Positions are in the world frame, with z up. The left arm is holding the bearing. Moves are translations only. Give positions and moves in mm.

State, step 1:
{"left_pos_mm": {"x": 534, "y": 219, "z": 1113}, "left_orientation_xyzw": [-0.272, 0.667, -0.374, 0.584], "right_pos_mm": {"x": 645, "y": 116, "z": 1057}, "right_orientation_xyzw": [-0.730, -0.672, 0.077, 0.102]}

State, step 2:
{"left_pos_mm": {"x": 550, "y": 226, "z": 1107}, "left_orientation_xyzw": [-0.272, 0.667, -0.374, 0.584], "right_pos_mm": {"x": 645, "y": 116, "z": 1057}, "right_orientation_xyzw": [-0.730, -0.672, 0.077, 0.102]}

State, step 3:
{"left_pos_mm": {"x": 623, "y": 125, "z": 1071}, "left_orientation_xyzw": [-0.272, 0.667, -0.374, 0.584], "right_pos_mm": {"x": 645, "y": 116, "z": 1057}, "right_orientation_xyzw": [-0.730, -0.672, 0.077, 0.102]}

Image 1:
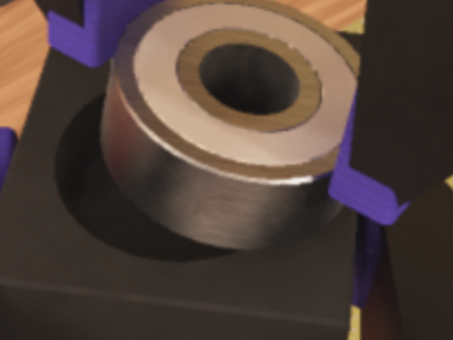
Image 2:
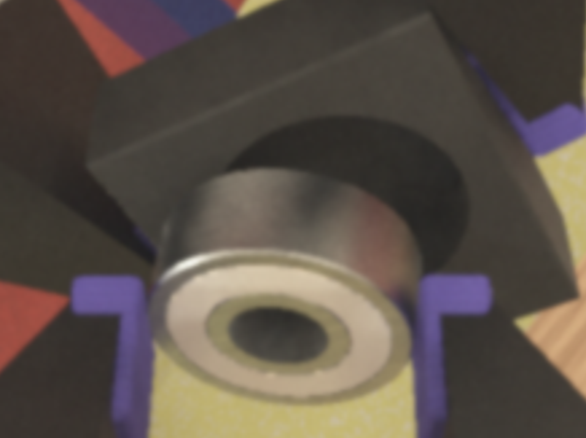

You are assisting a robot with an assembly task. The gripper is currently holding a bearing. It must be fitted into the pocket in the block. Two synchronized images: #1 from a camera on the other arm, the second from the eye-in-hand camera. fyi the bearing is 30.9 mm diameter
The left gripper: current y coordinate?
125
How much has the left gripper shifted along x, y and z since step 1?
{"x": 89, "y": -94, "z": -42}
